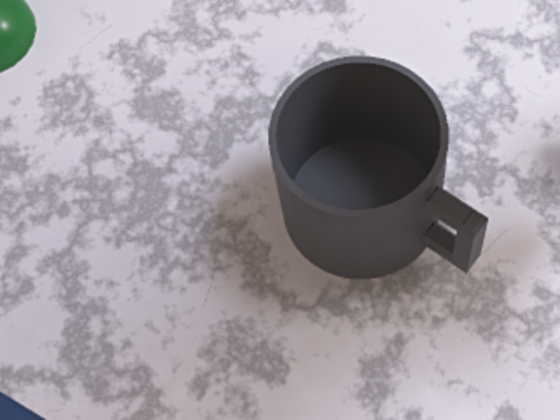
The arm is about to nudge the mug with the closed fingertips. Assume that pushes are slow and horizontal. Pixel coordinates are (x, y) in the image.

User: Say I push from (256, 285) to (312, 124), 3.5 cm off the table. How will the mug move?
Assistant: It slides, and turns clockwise by about 50° (seen from above).
